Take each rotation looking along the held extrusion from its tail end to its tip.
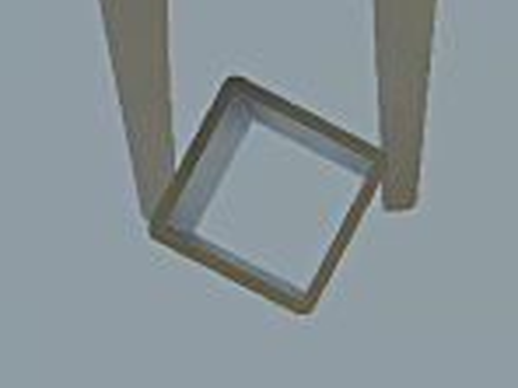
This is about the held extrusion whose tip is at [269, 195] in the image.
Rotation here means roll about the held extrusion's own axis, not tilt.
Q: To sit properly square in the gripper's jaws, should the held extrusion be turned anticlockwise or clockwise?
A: clockwise

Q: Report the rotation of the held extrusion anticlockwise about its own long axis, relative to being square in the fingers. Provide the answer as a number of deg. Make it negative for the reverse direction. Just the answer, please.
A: 30
